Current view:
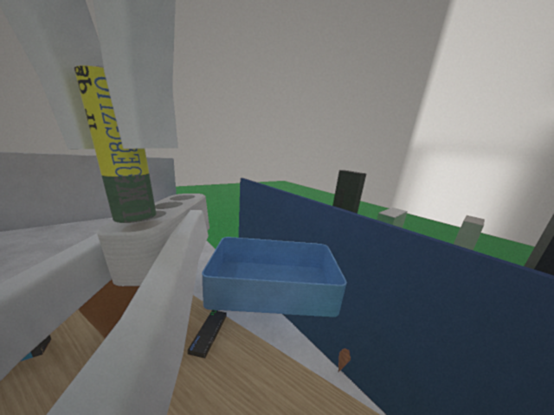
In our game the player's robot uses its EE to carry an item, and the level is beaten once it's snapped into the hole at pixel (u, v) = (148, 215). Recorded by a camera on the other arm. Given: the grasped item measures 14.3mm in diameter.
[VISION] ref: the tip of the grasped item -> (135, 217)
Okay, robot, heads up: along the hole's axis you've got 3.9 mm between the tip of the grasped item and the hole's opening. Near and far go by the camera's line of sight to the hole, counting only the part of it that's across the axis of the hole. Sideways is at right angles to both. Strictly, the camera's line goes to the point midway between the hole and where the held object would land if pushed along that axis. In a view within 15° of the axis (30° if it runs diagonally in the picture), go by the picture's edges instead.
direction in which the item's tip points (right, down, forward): [-0.04, 0.95, 0.32]
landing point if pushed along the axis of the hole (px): (138, 225)
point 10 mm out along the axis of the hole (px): (143, 195)
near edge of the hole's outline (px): (150, 219)

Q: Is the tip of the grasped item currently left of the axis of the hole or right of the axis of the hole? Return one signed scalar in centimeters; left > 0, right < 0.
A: 0.45

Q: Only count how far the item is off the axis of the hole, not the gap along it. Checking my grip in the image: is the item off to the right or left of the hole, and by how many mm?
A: Left, 4.5 mm

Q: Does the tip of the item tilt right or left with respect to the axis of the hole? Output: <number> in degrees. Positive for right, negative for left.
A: -2
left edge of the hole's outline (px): (129, 218)
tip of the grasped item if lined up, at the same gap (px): (146, 207)

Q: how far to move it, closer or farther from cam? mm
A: farther, 12.8 mm

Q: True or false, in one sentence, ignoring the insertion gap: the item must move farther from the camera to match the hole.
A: True, it must move farther from the camera.
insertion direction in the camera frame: [0.00, 0.95, 0.31]
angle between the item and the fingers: 3°
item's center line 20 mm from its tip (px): (125, 167)
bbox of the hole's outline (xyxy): [129, 210, 166, 221]
